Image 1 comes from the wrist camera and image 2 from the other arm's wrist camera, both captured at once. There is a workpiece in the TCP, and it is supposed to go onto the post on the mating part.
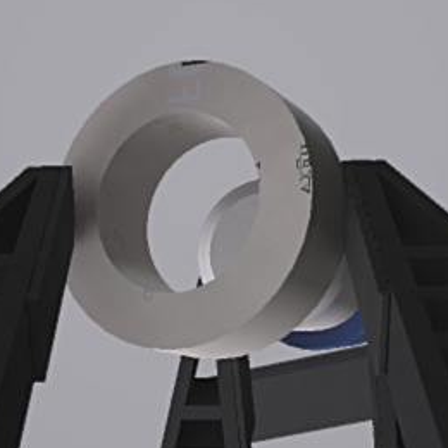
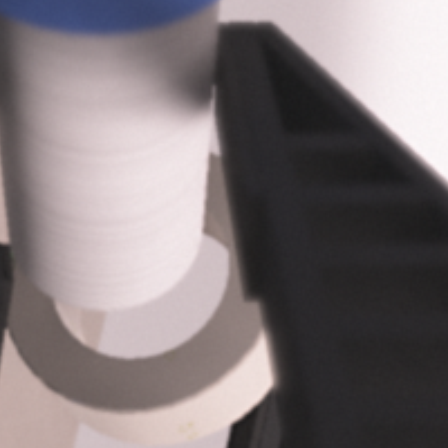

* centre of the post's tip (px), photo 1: (269, 252)
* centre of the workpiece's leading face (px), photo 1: (221, 220)
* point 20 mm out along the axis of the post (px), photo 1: (240, 241)
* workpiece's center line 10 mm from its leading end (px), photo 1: (180, 202)
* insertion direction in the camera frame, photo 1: [0.19, 0.17, 0.97]
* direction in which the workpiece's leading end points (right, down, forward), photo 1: [0.44, 0.26, 0.86]
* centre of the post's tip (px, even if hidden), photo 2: (105, 234)
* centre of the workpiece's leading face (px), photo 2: (138, 269)
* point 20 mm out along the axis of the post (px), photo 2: (106, 330)
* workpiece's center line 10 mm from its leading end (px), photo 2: (160, 303)
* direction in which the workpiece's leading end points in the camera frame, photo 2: [-0.26, -0.53, -0.80]
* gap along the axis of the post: 12 mm
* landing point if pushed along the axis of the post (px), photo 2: (140, 208)
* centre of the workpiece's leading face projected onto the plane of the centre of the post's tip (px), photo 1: (240, 229)

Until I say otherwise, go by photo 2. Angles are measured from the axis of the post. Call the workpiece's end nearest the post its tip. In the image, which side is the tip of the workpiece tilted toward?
Left

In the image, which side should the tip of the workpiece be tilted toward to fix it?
Right

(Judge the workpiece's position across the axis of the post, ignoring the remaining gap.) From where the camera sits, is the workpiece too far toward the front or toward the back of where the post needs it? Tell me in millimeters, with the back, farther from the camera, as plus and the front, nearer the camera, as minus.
+3 mm

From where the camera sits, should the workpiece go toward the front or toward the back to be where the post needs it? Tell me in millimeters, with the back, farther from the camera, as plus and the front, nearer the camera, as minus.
-3 mm

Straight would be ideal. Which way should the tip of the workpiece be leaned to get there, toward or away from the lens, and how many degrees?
Away from the lens, 6.9°

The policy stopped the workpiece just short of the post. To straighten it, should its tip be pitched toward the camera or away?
Its tip should be pitched away from the camera.
